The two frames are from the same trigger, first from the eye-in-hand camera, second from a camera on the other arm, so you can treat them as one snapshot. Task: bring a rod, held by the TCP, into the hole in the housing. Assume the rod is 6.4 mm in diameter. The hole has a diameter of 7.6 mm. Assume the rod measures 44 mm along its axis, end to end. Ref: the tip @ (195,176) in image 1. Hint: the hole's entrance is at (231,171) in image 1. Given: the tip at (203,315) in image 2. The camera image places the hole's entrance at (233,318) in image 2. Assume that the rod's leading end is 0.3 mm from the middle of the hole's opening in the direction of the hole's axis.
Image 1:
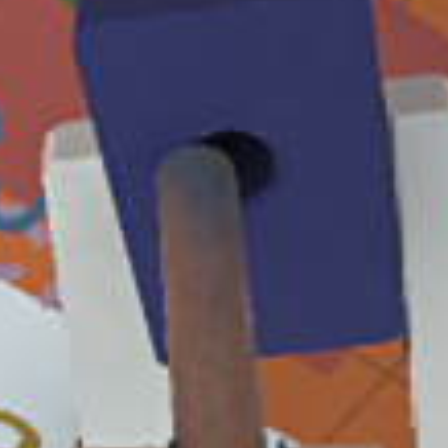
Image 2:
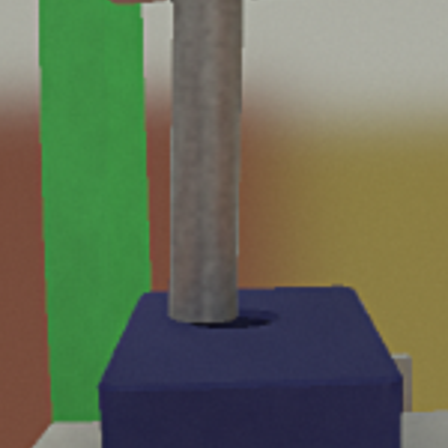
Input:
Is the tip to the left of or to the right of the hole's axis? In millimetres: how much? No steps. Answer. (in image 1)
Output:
left, 2.9 mm

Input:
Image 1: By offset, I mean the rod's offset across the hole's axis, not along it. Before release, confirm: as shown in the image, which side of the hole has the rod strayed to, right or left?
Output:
Left

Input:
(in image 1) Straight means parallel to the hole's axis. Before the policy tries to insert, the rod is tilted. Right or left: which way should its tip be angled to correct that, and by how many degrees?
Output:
Right, 3 degrees

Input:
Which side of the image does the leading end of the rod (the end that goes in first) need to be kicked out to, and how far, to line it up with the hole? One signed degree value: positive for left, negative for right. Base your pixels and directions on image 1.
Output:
-3°
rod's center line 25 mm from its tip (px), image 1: (216,400)
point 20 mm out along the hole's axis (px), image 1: (237,343)
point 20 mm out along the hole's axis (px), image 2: (227,106)
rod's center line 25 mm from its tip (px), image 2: (207,50)
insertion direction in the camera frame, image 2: [0.02, 0.96, 0.27]
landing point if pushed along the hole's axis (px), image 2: (203,318)
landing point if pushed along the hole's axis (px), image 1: (195,174)

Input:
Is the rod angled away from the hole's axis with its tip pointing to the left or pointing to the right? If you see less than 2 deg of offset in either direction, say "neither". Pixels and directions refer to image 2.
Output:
left
